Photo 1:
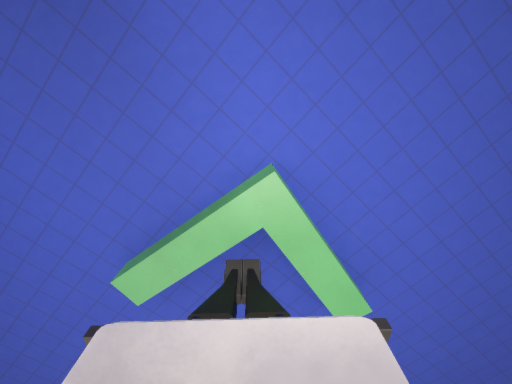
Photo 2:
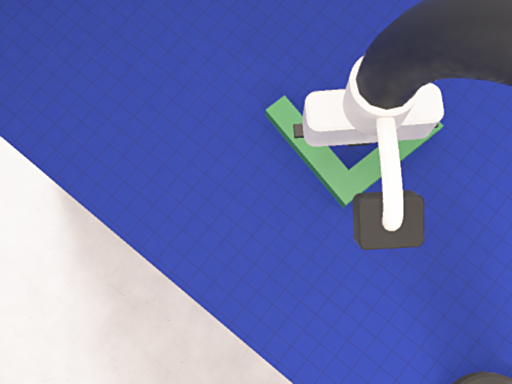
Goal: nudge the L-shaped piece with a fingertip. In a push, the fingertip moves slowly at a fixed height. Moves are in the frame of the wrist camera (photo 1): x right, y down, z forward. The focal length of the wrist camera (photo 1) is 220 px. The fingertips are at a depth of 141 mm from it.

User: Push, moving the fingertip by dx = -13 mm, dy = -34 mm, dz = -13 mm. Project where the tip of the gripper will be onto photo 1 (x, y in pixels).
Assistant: (219, 211)

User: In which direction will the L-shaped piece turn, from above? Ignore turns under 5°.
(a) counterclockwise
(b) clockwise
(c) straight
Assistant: b
